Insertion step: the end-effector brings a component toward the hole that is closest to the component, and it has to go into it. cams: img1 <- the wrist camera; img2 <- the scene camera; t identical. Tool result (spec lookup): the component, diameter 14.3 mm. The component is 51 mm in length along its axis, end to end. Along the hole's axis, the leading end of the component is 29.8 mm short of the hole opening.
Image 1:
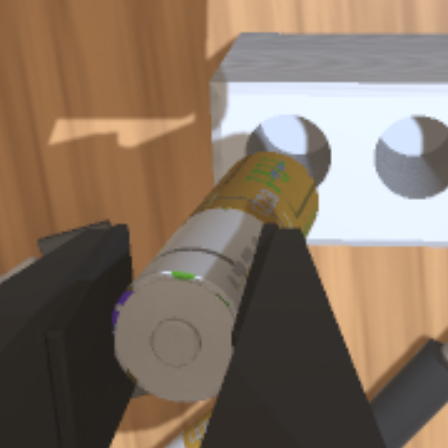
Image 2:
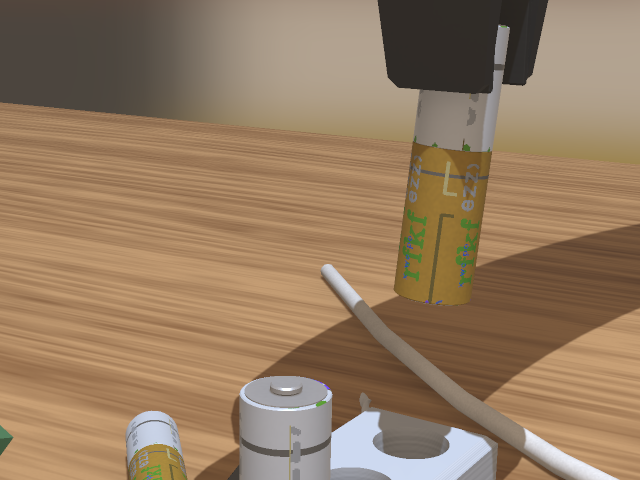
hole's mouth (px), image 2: [411, 442]
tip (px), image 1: [270, 199]
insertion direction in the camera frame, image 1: [0.05, -0.36, 0.93]
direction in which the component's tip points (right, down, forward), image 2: [-0.11, 0.97, 0.20]
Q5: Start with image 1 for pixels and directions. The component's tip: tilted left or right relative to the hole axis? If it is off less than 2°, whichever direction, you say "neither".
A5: right
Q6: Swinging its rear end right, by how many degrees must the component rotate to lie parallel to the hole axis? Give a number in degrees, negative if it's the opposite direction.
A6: +6
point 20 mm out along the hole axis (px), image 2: [415, 343]
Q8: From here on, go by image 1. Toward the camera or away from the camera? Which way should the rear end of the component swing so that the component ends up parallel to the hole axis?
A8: away
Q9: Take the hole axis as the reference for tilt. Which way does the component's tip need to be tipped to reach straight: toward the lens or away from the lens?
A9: Toward the lens, by 2°.
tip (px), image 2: [431, 296]
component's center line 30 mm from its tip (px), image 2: [453, 134]
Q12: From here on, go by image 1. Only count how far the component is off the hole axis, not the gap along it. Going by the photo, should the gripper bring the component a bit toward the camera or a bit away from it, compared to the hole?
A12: A bit away from the camera, 2.8 mm.
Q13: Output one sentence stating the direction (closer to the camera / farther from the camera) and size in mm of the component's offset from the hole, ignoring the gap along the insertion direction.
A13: The component is 2.8 mm closer to the camera.
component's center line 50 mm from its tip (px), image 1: [177, 339]
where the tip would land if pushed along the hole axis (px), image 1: [287, 140]
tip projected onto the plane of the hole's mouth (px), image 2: [424, 446]
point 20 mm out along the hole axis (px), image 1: [277, 195]
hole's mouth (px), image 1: [287, 156]
